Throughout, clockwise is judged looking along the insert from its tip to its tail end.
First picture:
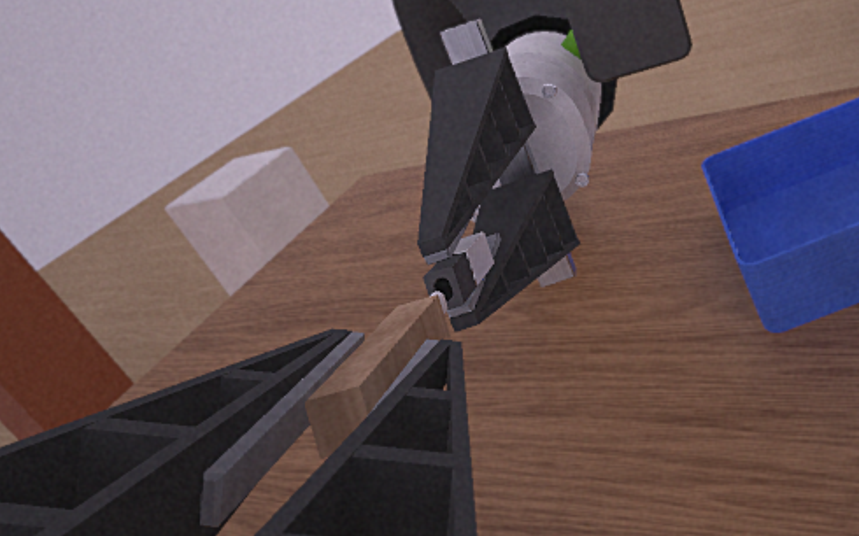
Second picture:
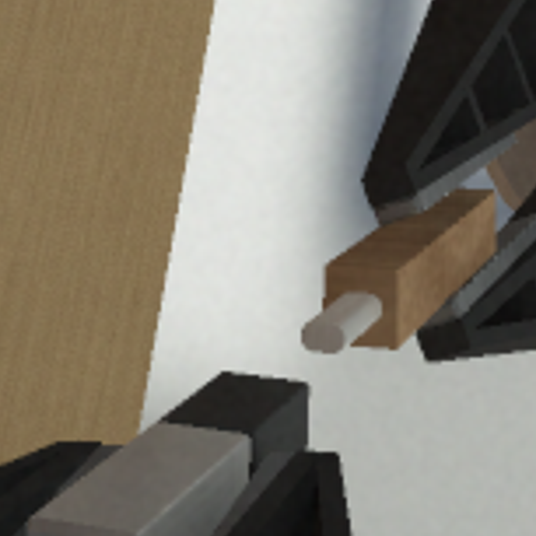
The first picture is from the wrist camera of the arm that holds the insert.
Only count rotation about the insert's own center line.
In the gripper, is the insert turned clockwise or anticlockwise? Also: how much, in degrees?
22 degrees clockwise
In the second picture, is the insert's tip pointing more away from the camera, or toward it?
toward
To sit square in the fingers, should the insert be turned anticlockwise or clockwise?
anticlockwise
